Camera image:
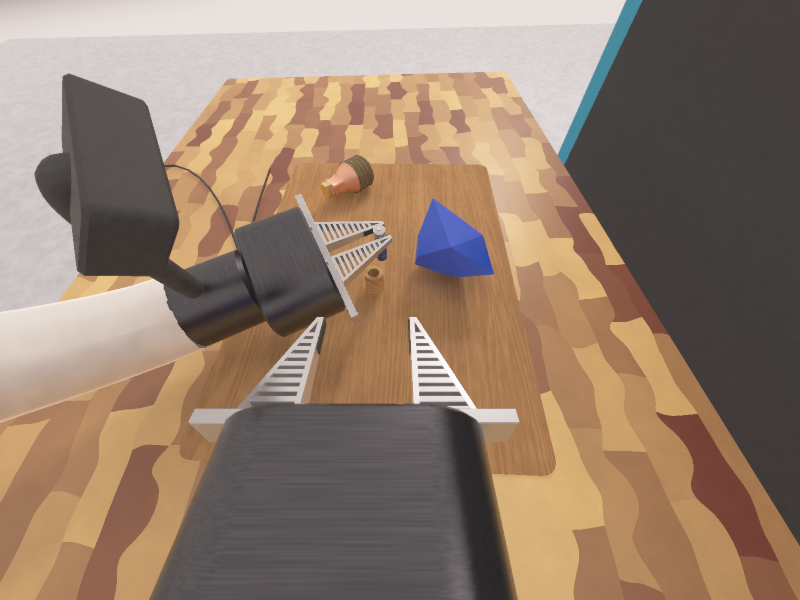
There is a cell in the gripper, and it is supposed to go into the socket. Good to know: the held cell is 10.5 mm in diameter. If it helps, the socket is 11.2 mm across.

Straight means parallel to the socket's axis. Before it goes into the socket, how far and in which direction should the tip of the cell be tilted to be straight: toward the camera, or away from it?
12° toward the camera
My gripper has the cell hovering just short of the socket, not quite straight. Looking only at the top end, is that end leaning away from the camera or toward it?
Toward the camera.
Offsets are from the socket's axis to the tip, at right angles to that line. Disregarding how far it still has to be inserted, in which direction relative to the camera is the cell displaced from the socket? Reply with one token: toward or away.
away
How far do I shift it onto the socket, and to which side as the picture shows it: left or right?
9.6 mm to the left
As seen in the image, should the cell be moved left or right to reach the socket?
Left
